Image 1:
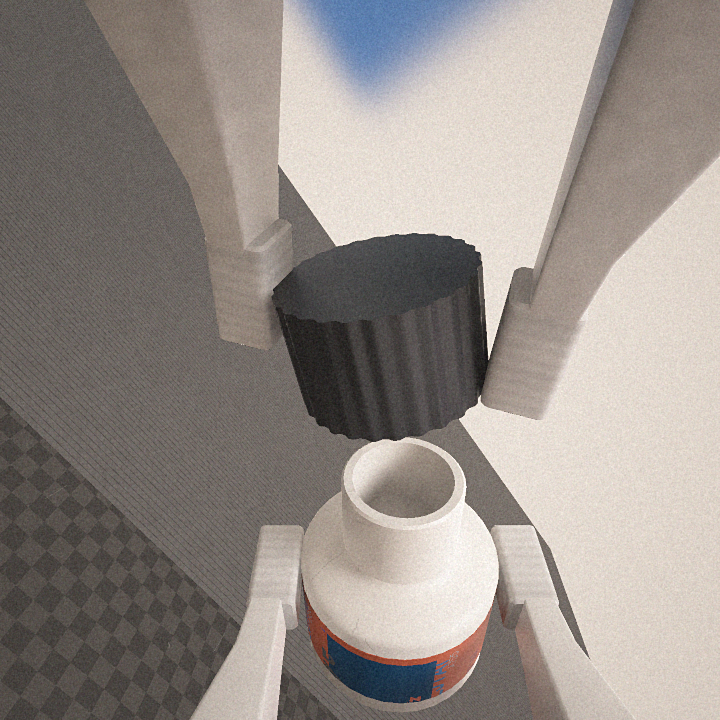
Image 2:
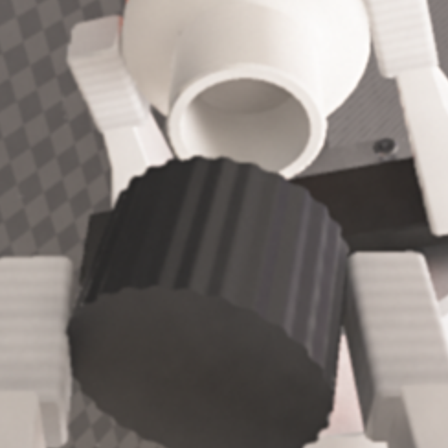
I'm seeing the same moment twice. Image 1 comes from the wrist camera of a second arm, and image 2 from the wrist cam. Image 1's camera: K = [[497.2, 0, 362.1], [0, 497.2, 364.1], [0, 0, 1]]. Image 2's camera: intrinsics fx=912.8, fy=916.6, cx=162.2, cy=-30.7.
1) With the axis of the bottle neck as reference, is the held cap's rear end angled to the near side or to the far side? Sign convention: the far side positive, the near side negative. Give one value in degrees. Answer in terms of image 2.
2
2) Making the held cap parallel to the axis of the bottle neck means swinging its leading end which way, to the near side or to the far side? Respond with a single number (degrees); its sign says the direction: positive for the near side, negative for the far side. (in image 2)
-2
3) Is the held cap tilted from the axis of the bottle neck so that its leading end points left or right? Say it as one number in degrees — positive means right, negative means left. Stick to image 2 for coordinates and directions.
11
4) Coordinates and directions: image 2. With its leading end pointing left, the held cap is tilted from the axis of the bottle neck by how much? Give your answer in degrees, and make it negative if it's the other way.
-11
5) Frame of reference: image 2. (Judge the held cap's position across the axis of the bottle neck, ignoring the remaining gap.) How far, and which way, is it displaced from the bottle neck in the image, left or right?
2 mm left
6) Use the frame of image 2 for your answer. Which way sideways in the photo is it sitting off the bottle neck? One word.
left
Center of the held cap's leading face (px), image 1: (394, 378)
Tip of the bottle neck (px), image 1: (403, 477)
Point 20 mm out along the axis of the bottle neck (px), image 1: (409, 385)
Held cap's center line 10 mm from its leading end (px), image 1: (383, 322)
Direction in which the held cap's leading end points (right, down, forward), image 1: [0.18, 0.83, 0.53]
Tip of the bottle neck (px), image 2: (245, 130)
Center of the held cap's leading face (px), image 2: (227, 245)
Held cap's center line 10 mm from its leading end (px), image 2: (209, 315)
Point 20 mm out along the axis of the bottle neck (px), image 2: (246, 240)
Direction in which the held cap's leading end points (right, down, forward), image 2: [0.25, -0.53, 0.81]
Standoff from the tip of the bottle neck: 21 mm
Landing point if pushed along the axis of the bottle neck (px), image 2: (228, 129)
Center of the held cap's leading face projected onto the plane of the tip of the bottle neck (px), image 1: (390, 474)
